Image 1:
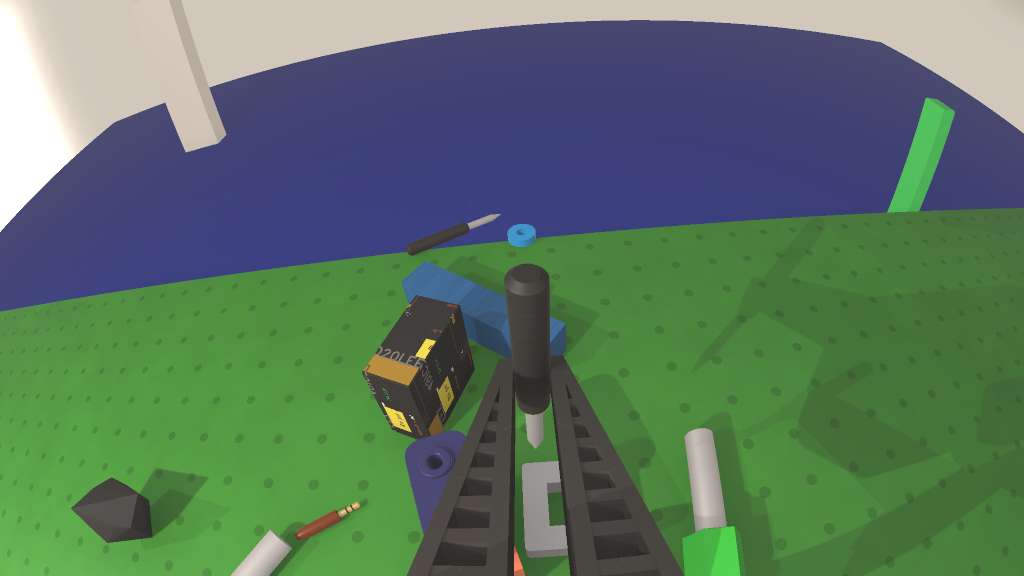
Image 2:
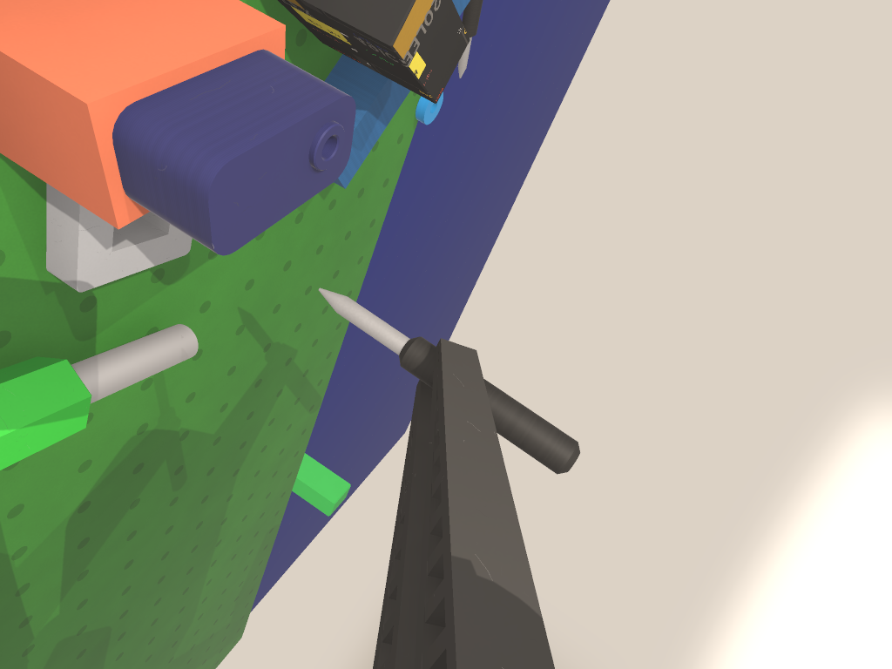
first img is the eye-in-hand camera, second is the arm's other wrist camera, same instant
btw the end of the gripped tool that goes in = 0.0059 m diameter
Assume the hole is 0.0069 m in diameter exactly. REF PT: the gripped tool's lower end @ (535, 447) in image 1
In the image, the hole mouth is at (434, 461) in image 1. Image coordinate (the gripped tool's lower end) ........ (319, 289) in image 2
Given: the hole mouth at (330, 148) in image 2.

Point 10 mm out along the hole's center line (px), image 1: (429, 449)
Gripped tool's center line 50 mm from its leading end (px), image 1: (532, 372)
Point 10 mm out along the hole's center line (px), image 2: (360, 165)
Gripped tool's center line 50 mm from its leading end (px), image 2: (454, 381)
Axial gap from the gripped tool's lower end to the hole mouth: 10 mm
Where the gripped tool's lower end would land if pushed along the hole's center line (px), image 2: (293, 273)
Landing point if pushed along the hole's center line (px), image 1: (537, 458)
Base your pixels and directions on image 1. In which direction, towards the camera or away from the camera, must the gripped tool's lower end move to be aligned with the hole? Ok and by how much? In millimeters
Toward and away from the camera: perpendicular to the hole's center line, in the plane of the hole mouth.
Away, 12 mm
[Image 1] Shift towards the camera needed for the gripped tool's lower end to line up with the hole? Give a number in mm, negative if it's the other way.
-12
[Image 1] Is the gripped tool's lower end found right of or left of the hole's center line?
Right
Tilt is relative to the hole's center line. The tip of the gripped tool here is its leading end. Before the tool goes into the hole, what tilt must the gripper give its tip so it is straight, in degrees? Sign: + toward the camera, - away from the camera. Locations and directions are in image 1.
+2°
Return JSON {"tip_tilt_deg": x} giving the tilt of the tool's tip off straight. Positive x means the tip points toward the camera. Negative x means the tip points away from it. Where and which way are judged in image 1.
{"tip_tilt_deg": -2}
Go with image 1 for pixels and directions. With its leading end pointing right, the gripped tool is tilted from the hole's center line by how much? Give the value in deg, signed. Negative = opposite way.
-1
